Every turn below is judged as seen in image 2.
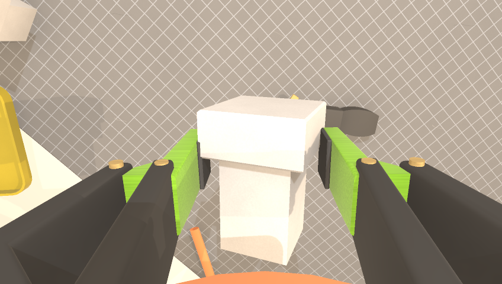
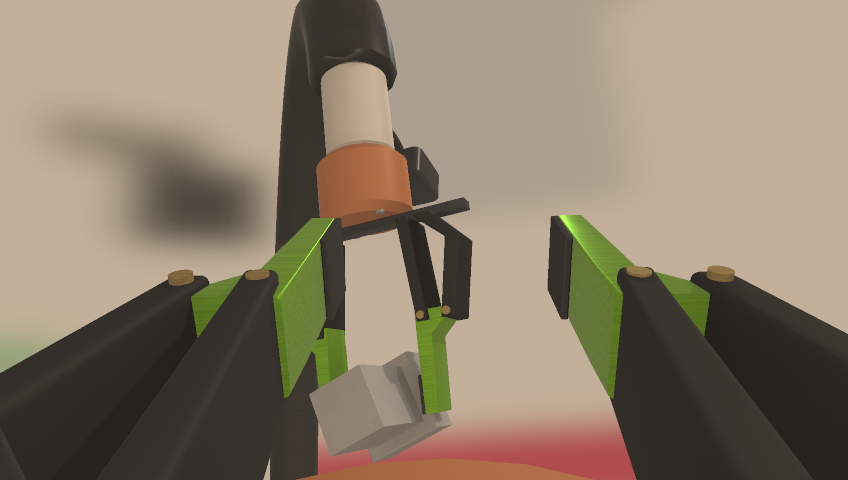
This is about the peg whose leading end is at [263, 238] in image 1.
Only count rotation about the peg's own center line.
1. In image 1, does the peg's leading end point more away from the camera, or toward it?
Away
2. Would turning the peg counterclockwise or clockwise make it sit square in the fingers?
Clockwise
